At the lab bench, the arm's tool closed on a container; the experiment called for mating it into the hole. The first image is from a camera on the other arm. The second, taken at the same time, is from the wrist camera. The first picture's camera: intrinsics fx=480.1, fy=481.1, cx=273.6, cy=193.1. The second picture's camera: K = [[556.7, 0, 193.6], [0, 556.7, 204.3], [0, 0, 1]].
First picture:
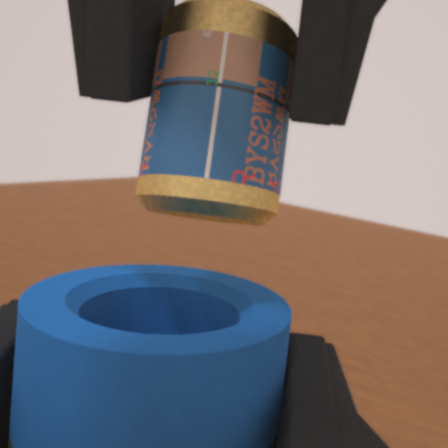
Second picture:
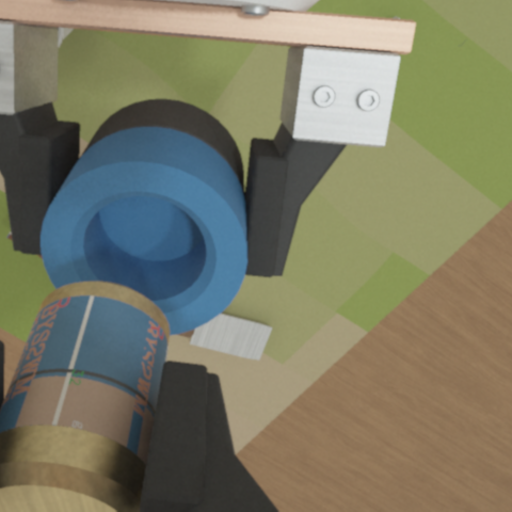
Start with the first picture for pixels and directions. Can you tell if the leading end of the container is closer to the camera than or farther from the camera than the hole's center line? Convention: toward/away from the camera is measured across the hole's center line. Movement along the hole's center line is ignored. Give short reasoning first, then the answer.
The first picture: leading end at (206, 218), hole at (163, 298)
The second picture: leading end at (106, 317), hole at (143, 256)
Let g be the gap along the axis, d the offset away from the first picture's camera, and s the offset to the right in the first picture
s ≈ 5.4 mm
In the first picture it looks 13.2 mm out along the axis: 0.95 g + 0.32 d - 0.01 s = 13.2
In the second picture it looks 12.1 mm out along the axis: 0.57 g + 0.78 d + 0.28 s = 12.1
Solving: g = 12.4 mm, d = 4.5 mm
Answer: Farther

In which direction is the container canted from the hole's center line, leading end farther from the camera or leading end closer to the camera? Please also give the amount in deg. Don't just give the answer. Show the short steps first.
If it were straight, the container would be seen about 81° from end-on
It's seen about 93° from end-on
Its rear end leans 93 - 81 = 12° farther from the camera, so its leading end points closer to the camera
Answer: 12° closer

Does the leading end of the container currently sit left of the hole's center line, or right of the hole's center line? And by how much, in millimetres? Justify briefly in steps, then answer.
Leading end at (206, 218), hole at (163, 298)
Gap along the axis ≈ 12.5 mm
Pushed straight in, it lands at (198, 291)
Its miss has a component of 34.0 px right
Scale that way ≈ 6.27 px/mm
Offset = 34.0 / 6.27 = 5.4 mm
Answer: 5.4 mm right

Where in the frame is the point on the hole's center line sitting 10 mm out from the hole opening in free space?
(169, 235)

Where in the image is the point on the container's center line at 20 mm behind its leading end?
(222, 101)

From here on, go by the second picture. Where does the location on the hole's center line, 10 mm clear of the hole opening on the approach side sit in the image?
(135, 287)

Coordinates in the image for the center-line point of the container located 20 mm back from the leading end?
(79, 422)

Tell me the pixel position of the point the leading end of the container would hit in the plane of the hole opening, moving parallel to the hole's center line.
(119, 277)
